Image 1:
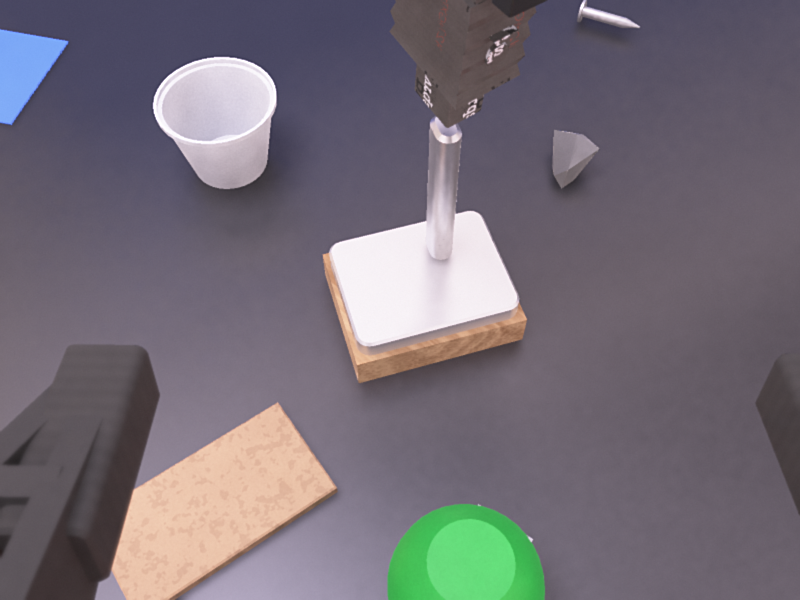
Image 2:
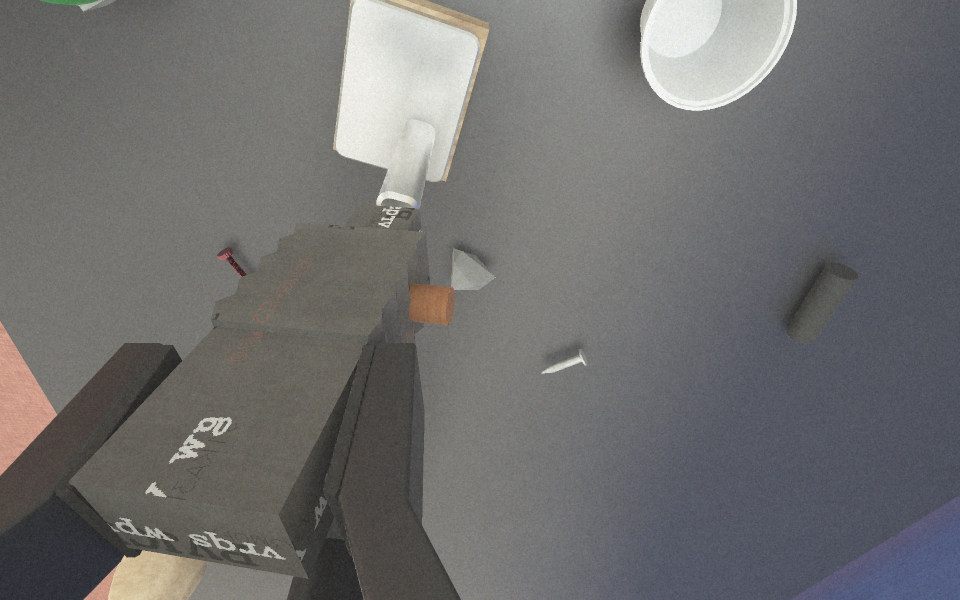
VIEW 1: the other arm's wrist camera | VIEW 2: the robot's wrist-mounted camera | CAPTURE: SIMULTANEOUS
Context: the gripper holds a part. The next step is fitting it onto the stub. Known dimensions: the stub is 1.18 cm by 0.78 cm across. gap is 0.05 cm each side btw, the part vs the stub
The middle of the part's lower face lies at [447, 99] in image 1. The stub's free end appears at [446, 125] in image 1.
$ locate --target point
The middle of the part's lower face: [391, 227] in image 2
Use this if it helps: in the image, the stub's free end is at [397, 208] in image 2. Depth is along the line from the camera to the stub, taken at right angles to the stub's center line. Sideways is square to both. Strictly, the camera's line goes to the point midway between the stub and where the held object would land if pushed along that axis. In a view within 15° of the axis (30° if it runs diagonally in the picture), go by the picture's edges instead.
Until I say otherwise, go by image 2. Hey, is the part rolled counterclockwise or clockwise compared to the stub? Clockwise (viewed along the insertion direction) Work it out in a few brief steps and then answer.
Across its leading end, its midline runs from [362, 224] to [421, 229]
Matched to the stub, that would run from [362, 216] to [421, 237]
So it's rolled about 17° counterclockwise
Answer: Counterclockwise
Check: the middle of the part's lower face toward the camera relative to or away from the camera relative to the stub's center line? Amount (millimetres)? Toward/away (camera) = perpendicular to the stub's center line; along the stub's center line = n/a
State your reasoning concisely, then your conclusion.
Image 2: leading end at [391, 227], stub at [397, 208]
Image 1: leading end at [447, 99], stub at [446, 125]
Let g be the gap along the axis, d the offset away from image 2's camera, and s the offset to the right in image 2
s ≈ 0.0 mm
In image 2 it looks 4.9 mm out along the axis: 0.51 g + 0.86 d = 4.9
In image 1 it looks 6.8 mm out along the axis: 0.71 g + 0.22 d + 0.67 s = 6.8
Solving: g = 9.6 mm, d = 0.0 mm
Answer: 0.0 mm
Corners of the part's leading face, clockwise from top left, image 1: [413, 89], [448, 70], [482, 110], [446, 129]
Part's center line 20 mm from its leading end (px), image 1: [454, 49]
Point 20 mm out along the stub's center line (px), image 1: [449, 70]
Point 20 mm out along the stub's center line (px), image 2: [385, 249]
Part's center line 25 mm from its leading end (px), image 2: [356, 282]
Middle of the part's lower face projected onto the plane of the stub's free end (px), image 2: [397, 208]
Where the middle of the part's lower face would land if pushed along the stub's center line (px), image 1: [446, 125]
